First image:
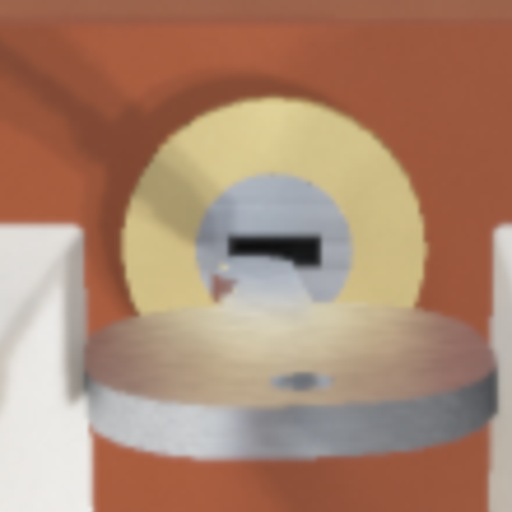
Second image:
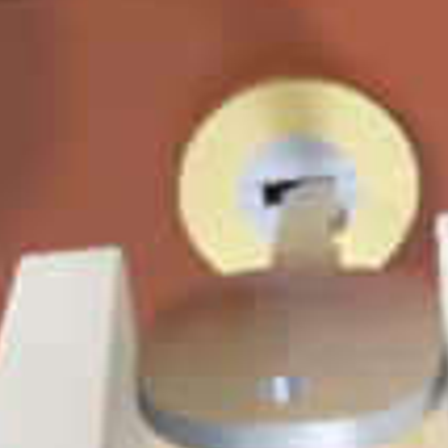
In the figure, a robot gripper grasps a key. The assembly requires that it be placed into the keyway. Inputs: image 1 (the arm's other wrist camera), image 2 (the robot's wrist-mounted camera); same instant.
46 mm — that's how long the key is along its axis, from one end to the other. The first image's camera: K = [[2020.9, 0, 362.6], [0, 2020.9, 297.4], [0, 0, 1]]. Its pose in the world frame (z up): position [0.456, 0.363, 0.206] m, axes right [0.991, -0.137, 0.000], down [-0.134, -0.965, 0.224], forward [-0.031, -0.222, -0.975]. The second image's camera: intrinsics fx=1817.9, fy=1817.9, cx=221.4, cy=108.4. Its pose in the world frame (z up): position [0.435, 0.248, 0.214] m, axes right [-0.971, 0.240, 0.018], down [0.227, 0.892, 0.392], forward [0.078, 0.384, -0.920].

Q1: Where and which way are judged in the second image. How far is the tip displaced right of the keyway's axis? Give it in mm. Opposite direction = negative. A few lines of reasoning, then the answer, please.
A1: Tip at (321, 188), keyway at (298, 191)
Gap along the axis ≈ 2.1 mm
Pushed straight in, it lands at (319, 179)
Its miss has a component of 22.7 px right
Scale that way ≈ 9.56 px/mm
Offset = 22.7 / 9.56 = 2.4 mm
Answer: 2.4
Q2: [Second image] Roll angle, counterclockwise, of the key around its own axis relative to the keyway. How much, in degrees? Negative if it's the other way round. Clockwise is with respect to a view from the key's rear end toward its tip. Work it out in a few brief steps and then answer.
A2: Across its tip, its midline runs from (311, 189) to (331, 188)
Matched to the keyway, that would run from (311, 189) to (331, 188)
So it's rolled about 0°
Answer: 0
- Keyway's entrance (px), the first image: (274, 250)
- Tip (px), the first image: (244, 268)
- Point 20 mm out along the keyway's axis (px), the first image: (262, 306)
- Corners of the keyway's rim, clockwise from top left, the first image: (228, 233), (320, 234), (320, 267), (228, 267)
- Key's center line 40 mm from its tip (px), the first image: (300, 402)
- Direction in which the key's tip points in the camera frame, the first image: [-0.14, -0.22, 0.96]
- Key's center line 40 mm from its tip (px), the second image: (284, 399)
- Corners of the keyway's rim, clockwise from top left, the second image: (261, 182), (333, 175), (335, 199), (263, 206)
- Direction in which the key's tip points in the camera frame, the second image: [0.13, -0.40, 0.91]
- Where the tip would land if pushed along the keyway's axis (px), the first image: (246, 263)
